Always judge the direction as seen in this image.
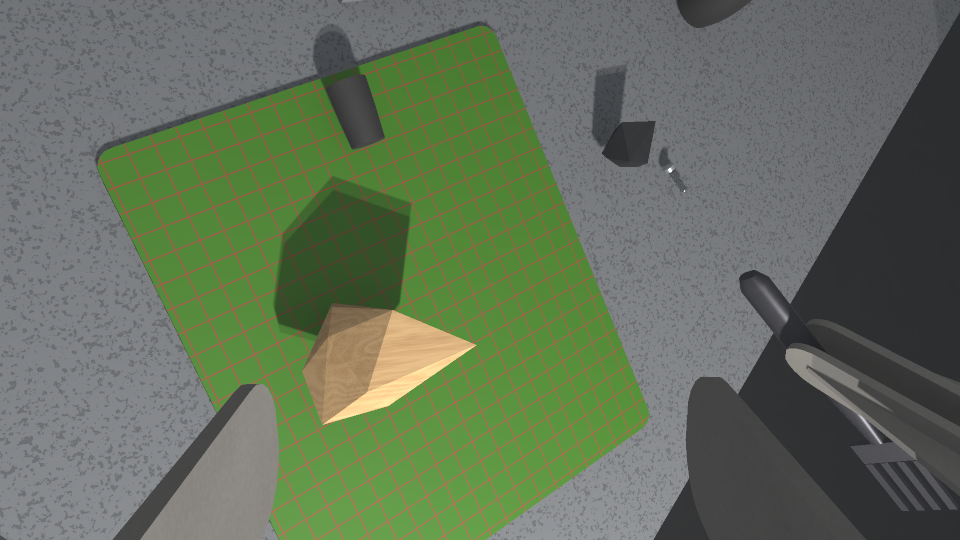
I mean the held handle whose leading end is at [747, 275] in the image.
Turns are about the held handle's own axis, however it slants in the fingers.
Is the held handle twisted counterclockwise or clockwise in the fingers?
Counterclockwise
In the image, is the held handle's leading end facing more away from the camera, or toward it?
Toward
